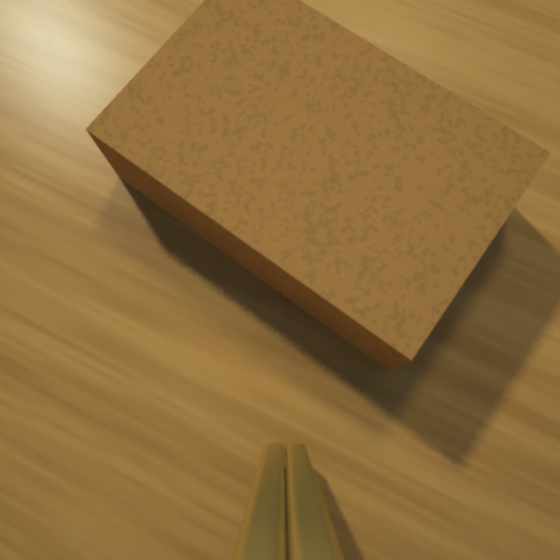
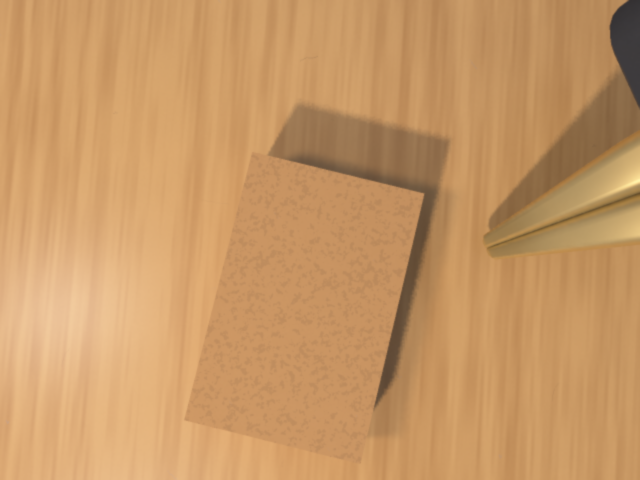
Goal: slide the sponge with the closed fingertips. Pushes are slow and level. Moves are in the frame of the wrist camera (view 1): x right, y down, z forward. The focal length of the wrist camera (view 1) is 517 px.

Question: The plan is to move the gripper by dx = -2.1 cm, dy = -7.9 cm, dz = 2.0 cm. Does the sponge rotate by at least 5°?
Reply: Yes

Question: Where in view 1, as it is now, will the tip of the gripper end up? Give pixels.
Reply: (209, 146)

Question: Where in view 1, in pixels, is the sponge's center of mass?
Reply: (313, 166)

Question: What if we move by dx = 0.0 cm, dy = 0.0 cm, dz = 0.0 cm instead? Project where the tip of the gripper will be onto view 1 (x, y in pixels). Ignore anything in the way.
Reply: (284, 452)

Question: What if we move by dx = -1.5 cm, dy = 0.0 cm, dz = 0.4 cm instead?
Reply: (225, 445)
